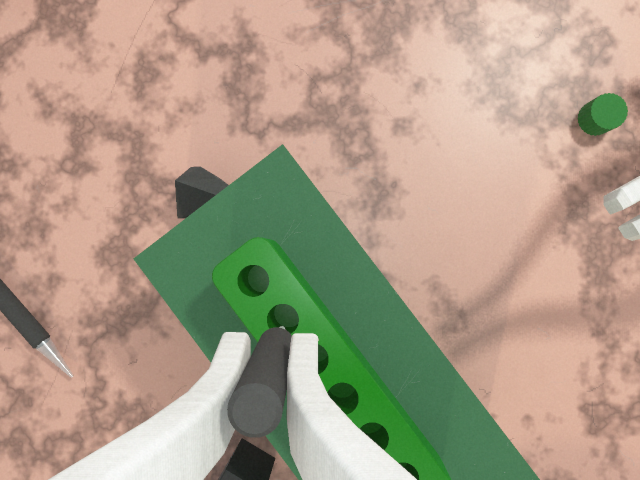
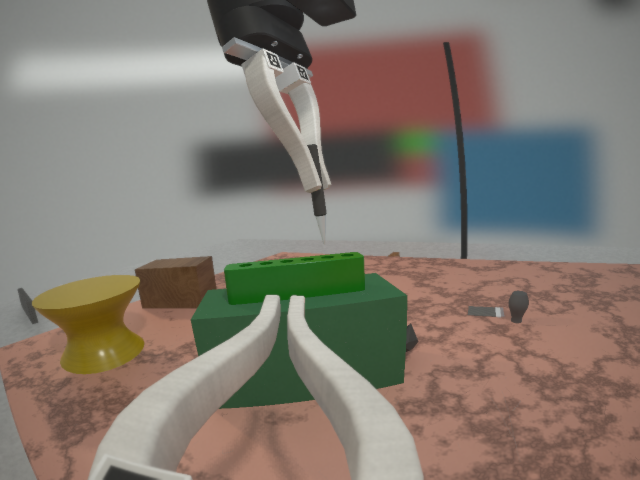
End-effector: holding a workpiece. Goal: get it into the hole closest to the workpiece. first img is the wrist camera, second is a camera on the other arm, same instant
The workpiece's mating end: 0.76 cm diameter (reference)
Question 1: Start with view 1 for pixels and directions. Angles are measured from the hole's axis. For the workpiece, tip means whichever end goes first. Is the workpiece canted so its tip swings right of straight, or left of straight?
Left
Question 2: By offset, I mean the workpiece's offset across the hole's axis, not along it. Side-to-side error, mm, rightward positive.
1 mm
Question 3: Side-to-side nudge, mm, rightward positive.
-1 mm
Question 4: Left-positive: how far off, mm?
-1 mm
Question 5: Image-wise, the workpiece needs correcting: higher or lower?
Higher
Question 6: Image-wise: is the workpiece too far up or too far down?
Too far down
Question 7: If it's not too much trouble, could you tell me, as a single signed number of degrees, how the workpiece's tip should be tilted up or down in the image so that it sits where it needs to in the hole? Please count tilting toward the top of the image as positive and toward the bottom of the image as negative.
-3°
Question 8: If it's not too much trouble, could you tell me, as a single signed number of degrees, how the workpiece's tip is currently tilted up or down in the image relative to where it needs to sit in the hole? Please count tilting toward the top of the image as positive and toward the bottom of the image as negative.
+3°
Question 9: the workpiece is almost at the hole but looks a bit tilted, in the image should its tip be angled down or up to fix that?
its tip should be angled down.
